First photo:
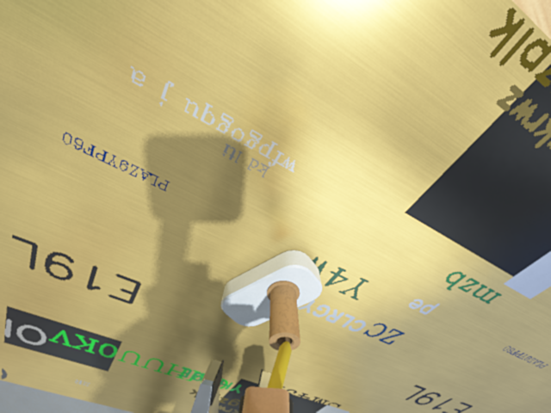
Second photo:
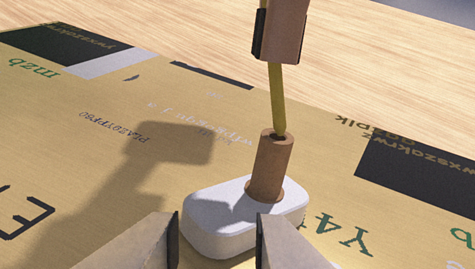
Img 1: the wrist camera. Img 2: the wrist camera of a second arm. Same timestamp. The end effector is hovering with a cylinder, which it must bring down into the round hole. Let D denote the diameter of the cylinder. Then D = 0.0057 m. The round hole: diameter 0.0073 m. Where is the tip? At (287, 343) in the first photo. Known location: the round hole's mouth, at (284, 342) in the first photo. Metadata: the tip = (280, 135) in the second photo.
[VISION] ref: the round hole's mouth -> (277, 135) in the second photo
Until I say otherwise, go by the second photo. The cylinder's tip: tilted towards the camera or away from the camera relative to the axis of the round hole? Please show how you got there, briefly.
If it were straight, the cylinder would be seen about 64° from end-on
It's seen about 73° from end-on
Its rear end leans 73 - 64 = 9° away from the camera, so its tip points towards the camera
Answer: Towards

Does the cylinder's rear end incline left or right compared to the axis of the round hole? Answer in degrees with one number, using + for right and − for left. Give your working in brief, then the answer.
Tip at (280, 135)
20 mm back along its center line: (276, 88)
If it were straight, that would be at (291, 92)
The difference has a component of 15.1 px left
At about 2.46 px/mm, that's 15.1 / 2.46 = 6.1 mm
Its rear end leans asin(6.1 / 20) = 18° that way, so its tip points right
Answer: -18
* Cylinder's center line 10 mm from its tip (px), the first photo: (281, 362)
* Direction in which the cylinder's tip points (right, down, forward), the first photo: [0.27, -0.28, 0.92]
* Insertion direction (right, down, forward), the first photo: [0.01, -0.49, 0.87]
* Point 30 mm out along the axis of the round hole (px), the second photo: (294, 69)
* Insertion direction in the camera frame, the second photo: [-0.17, 0.87, 0.46]
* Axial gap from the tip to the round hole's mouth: 0.6 mm
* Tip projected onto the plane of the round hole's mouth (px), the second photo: (280, 136)
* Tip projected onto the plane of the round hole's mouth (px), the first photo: (287, 342)

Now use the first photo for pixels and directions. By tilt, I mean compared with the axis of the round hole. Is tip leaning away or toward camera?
away

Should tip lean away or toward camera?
toward
